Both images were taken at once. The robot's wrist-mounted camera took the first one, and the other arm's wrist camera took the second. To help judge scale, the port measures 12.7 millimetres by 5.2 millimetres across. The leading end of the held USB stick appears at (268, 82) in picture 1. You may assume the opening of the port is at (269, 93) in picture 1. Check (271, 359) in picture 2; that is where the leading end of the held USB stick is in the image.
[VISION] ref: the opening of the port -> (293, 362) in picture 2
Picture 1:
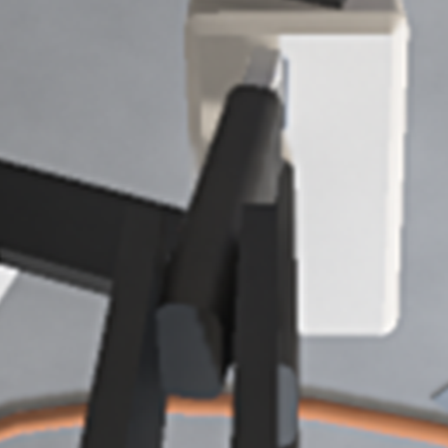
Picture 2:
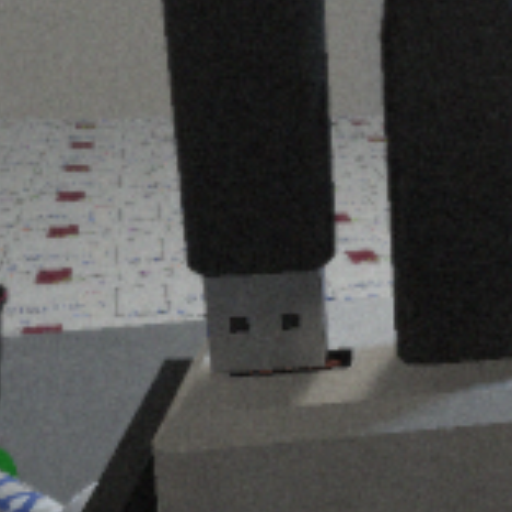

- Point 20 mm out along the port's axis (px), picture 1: (268, 173)
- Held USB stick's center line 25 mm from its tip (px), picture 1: (238, 186)
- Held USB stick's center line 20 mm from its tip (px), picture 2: (258, 186)
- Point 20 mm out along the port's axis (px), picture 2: (281, 181)
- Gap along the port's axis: 0.6 mm
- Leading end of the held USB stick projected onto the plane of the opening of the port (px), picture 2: (271, 364)
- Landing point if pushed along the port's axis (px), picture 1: (269, 80)
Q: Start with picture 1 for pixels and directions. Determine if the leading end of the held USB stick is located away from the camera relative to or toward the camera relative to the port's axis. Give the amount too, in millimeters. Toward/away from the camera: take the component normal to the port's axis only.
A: Toward, 2.3 mm
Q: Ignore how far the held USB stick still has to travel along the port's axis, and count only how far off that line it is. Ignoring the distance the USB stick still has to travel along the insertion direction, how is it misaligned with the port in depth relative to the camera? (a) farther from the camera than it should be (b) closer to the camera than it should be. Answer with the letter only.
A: b
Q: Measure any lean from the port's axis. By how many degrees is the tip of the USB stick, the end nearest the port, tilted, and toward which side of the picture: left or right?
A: 9° to the right
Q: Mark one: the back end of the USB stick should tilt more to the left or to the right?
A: right
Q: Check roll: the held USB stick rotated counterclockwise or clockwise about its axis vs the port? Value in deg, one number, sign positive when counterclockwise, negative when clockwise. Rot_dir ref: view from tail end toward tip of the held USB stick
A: 0
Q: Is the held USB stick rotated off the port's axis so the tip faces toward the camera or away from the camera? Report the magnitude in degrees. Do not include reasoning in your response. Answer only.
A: Toward, 1 degree
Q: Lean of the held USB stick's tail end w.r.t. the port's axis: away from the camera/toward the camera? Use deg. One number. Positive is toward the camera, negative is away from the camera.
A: -1
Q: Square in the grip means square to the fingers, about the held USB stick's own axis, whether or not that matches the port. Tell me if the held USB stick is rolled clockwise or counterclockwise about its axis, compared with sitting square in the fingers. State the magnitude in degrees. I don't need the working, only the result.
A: 0 degrees
